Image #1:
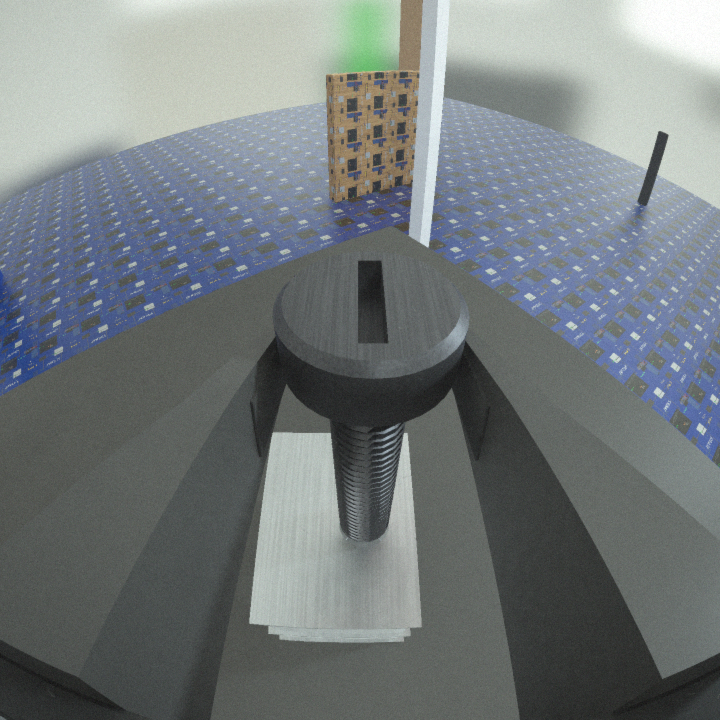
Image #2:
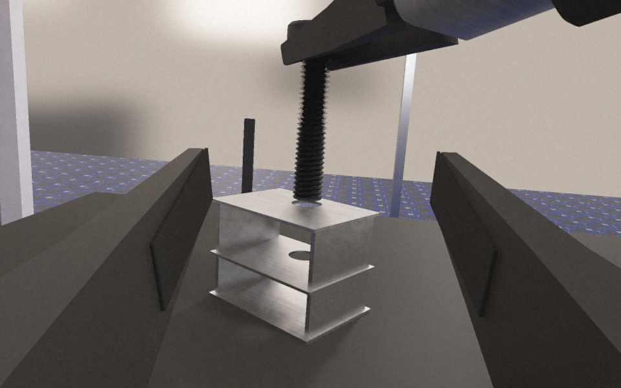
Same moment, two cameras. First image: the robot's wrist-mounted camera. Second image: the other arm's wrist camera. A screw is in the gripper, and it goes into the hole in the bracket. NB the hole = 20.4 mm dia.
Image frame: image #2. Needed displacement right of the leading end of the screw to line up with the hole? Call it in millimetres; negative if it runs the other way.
0.0
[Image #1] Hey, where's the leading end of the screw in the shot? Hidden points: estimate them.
x=364, y=520
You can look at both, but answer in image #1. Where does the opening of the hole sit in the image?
x=364, y=523
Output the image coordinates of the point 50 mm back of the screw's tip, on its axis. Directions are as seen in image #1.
x=366, y=458
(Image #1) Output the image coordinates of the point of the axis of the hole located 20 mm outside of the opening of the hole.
x=364, y=504
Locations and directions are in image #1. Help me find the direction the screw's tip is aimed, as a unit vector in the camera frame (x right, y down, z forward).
[0.00, 0.70, 0.72]
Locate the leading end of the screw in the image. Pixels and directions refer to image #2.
x=307, y=198
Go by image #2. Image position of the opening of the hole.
x=306, y=203
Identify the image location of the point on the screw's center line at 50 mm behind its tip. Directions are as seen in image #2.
x=312, y=121
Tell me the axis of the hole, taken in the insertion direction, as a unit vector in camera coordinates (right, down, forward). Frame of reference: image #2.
[-0.07, 0.98, 0.20]
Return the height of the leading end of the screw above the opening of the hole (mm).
3.5 mm
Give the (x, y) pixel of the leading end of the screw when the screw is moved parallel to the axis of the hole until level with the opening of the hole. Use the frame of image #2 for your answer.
x=306, y=203
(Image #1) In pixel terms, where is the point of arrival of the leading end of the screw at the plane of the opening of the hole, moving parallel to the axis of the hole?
x=364, y=523
